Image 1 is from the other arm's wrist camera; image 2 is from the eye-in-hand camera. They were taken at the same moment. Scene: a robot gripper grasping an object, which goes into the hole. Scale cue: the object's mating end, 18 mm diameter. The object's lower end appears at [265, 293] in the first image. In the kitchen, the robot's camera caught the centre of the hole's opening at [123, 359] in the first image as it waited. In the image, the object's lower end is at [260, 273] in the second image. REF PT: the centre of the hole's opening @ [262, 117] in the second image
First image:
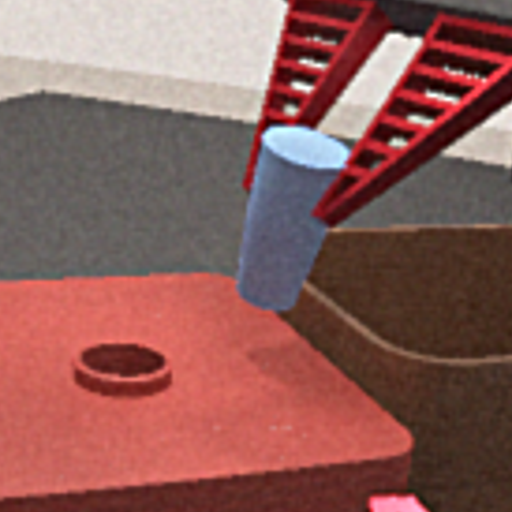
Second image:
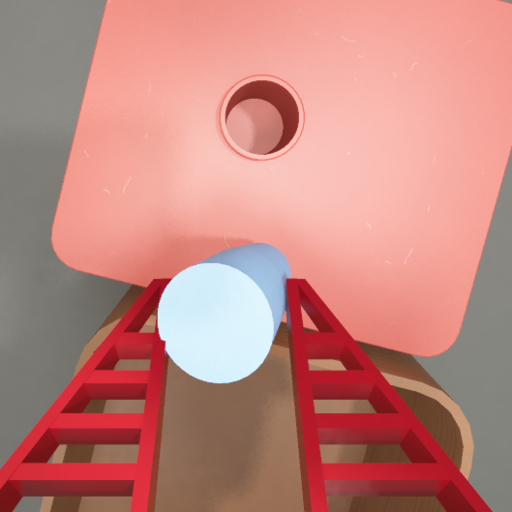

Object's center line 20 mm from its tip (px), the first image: [287, 217]
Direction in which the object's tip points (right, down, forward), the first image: [-0.19, 0.83, 0.52]
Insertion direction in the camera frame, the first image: [-0.06, 0.94, 0.33]
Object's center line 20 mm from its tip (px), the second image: [239, 295]
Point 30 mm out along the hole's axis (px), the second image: [272, 104]
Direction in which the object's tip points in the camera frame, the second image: [0.26, -0.03, 0.97]
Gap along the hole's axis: 10.3 mm
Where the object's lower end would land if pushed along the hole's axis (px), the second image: [257, 263]
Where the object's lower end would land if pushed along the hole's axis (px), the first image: [261, 335]

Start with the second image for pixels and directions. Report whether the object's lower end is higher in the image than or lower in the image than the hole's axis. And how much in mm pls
36.6 mm lower

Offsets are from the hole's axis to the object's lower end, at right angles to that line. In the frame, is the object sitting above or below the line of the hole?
Below

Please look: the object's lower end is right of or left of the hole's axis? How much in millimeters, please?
0.9 mm left

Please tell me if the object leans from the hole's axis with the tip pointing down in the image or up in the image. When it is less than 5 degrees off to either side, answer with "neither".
neither

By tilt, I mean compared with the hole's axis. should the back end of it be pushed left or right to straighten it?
right
